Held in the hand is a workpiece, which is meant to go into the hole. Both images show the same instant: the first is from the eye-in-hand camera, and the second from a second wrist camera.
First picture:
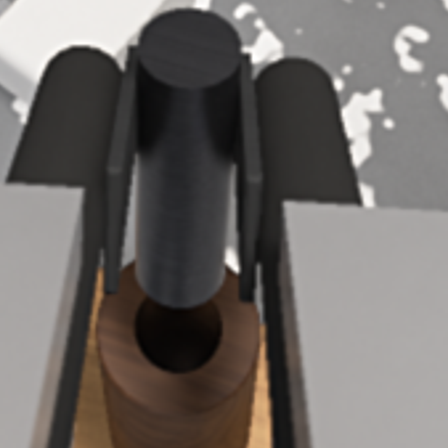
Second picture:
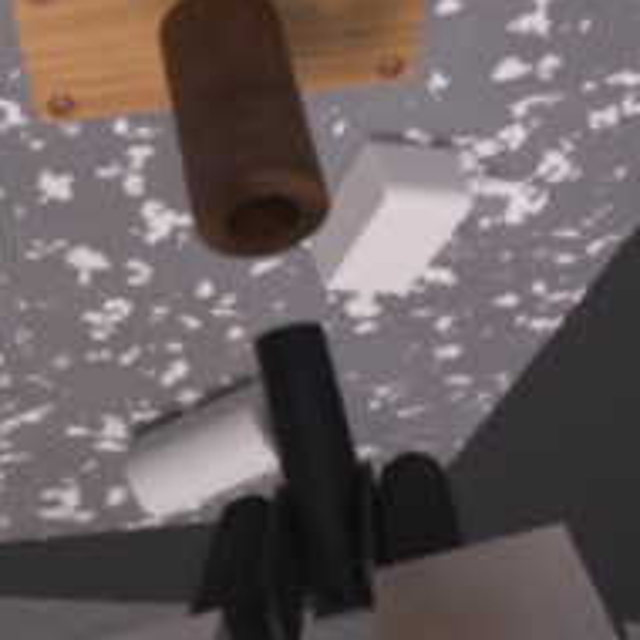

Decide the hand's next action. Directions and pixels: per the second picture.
Tilt the workpiece's back end 11.9 degrees to the near side, pivoting on its tip. Then slide it straight in.
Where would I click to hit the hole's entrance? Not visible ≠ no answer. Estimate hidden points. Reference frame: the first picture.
(178, 327)
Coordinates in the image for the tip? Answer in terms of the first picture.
(179, 265)
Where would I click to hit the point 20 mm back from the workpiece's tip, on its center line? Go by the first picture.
(184, 171)
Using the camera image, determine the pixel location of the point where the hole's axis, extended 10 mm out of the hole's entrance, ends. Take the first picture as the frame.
(177, 302)
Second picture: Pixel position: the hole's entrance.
(263, 218)
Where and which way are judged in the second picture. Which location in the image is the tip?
(288, 336)
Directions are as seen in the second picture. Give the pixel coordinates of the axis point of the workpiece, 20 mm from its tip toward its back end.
(317, 458)
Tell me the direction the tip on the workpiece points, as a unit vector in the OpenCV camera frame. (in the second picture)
[-0.22, -0.90, 0.38]
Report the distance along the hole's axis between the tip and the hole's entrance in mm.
23.6 mm
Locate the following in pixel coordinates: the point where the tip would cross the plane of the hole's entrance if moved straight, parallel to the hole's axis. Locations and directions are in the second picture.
(261, 218)
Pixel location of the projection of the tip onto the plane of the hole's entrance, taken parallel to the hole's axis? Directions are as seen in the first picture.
(180, 328)
